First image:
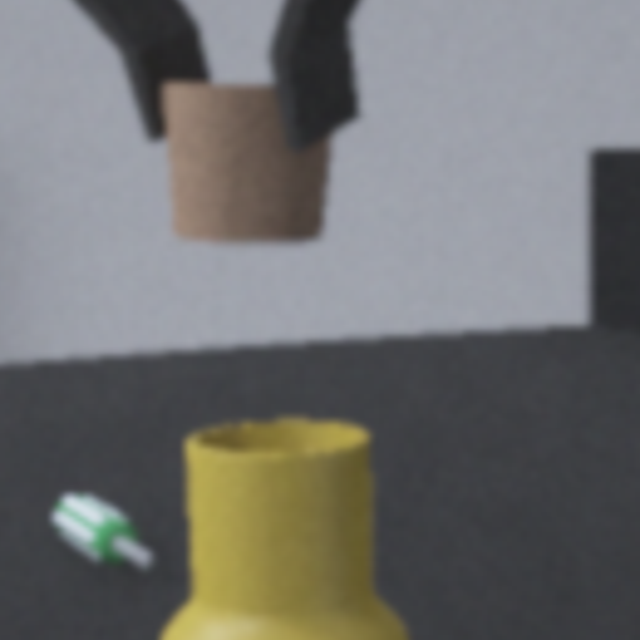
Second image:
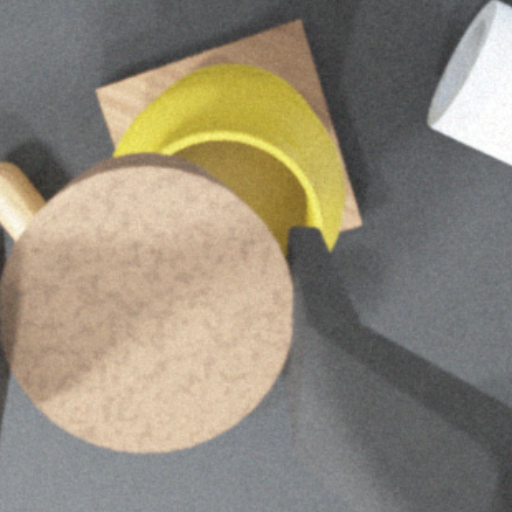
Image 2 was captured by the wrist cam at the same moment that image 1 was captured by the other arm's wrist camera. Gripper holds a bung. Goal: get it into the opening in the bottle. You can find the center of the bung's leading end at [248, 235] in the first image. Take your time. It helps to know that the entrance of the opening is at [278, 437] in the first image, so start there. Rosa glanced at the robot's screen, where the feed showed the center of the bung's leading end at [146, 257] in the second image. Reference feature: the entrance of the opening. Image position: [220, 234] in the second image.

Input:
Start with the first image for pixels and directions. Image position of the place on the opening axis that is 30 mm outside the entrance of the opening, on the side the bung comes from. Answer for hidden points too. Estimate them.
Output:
[273, 292]
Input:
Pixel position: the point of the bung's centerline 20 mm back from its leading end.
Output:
[250, 140]
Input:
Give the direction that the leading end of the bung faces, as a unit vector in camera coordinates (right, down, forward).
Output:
[-0.03, 0.96, 0.28]
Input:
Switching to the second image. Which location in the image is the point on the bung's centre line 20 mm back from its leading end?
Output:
[146, 290]
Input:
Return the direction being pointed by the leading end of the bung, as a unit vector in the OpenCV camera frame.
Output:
[0.00, -0.26, 0.96]
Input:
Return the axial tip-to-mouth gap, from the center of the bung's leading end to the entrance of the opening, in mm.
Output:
41
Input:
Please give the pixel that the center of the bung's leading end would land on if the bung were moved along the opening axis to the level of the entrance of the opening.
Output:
[165, 211]
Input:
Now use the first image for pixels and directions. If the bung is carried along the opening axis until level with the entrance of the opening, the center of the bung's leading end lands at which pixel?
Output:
[254, 429]
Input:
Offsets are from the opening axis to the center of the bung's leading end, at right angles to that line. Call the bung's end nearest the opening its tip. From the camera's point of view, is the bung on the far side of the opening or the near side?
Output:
The far side
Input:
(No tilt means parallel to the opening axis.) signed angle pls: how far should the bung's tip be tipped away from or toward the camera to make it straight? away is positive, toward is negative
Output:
-4°
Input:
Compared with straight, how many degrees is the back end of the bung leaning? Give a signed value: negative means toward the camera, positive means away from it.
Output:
-4°
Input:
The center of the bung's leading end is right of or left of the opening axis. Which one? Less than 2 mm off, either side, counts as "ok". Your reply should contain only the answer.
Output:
Left
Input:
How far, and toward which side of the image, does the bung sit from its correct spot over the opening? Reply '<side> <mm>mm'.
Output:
left 5mm
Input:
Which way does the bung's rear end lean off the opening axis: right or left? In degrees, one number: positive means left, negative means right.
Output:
-3
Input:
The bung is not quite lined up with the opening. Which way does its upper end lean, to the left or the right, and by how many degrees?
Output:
To the right, 3°
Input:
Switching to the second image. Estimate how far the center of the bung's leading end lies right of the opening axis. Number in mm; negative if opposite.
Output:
-10
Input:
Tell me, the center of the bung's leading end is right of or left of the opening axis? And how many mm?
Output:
10 mm left
